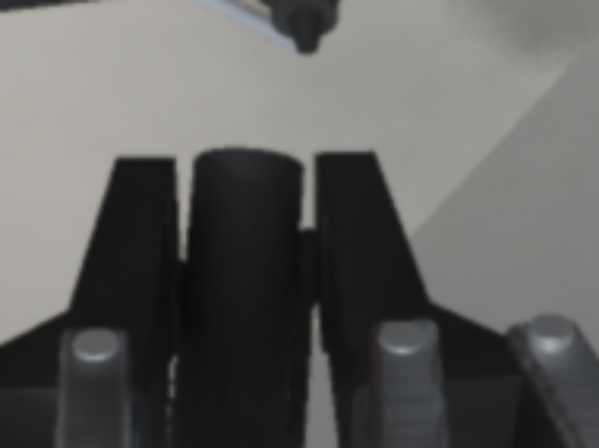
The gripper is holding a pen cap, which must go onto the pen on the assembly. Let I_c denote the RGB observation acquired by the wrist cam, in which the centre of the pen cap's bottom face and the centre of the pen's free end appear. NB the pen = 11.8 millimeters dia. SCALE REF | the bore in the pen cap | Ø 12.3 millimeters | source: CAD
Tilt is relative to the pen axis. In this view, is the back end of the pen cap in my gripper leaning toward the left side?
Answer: Yes
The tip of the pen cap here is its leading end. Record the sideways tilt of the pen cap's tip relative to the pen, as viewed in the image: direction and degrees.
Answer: Right, 7°
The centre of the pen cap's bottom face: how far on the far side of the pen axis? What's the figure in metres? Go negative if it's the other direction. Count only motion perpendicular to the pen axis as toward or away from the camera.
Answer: 0.0005
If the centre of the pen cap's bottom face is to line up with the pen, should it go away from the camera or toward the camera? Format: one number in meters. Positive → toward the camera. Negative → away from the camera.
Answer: 0.0005
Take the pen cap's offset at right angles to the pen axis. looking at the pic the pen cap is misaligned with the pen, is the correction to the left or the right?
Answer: to the right
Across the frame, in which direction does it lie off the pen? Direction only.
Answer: left
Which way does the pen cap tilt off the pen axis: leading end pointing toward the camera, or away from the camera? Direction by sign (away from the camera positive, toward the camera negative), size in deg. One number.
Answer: -16
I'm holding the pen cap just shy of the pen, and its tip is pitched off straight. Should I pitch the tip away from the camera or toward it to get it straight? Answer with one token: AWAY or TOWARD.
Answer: AWAY
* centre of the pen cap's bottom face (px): (249, 162)
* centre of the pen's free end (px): (307, 48)
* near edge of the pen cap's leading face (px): (244, 146)
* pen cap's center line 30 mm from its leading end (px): (232, 372)
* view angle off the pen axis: 52°
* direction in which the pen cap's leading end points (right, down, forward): [0.08, -0.92, 0.38]
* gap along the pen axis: 0.0196 m
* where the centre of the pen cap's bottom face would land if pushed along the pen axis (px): (245, 54)
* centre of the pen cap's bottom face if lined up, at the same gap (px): (316, 157)
